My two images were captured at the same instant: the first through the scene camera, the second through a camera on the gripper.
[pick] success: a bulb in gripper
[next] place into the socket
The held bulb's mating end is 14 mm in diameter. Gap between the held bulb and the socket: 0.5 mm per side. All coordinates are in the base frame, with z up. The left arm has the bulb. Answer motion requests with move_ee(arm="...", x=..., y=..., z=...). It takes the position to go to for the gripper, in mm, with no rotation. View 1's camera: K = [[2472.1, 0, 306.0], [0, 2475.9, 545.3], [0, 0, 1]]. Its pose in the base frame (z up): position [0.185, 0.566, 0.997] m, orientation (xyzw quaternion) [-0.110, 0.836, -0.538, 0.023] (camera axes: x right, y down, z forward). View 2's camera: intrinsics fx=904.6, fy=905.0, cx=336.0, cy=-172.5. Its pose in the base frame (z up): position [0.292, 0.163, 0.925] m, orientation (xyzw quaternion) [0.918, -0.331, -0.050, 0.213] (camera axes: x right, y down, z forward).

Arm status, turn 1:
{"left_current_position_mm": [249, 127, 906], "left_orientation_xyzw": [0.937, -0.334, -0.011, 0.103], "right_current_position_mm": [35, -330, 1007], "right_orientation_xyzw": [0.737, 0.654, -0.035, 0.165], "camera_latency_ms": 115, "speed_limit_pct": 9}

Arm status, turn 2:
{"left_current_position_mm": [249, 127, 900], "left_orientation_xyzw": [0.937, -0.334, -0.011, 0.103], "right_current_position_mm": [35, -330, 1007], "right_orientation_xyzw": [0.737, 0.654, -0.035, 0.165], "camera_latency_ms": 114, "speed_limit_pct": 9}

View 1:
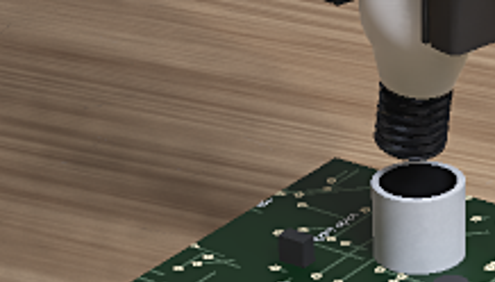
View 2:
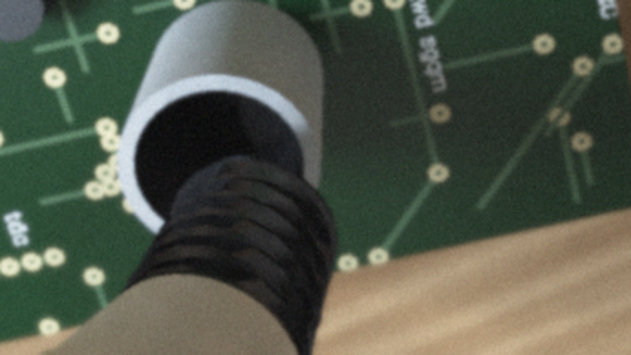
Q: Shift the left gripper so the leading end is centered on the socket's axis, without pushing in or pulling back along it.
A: move_ee(arm="left", x=247, y=130, z=900)
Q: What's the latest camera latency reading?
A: 114 ms
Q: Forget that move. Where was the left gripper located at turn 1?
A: [249, 127, 906]
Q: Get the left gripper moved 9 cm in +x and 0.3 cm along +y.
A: move_ee(arm="left", x=339, y=130, z=900)
